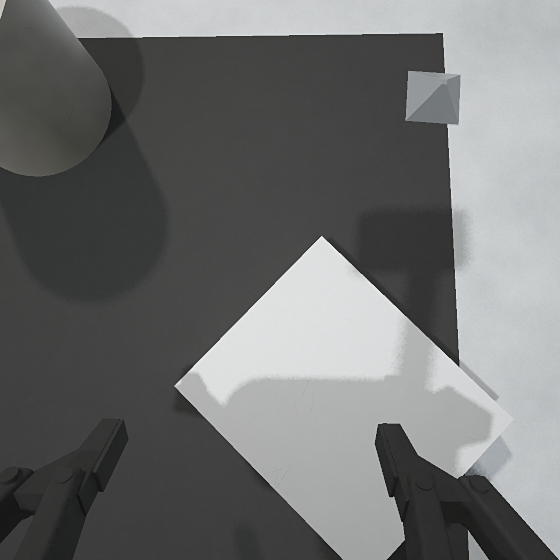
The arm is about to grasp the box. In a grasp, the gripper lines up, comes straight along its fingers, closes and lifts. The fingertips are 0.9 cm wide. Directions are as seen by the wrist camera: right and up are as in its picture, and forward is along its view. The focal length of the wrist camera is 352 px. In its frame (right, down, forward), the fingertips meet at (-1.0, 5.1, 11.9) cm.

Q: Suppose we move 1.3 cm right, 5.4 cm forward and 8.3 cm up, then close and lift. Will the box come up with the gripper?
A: No
